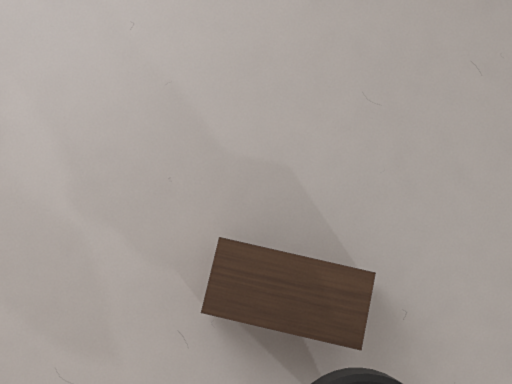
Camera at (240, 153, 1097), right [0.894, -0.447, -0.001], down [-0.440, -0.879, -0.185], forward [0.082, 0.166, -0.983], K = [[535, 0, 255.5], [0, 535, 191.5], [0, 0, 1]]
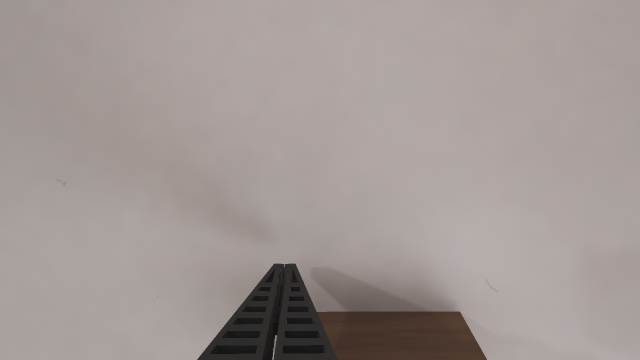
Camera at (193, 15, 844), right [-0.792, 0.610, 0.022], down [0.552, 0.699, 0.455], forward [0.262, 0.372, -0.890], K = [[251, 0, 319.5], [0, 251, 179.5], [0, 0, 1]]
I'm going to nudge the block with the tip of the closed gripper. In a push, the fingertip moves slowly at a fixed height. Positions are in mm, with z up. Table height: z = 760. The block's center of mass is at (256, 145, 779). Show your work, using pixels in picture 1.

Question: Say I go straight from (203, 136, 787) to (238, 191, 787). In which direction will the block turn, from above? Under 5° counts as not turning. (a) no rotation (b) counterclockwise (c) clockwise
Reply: Center of mass: (286, 292)
Path: (211, 349) to (224, 234)
Looking along the push, its line passes 40 mm left of the center of mass.
Pushing on the left turns it clockwise.
Answer: c
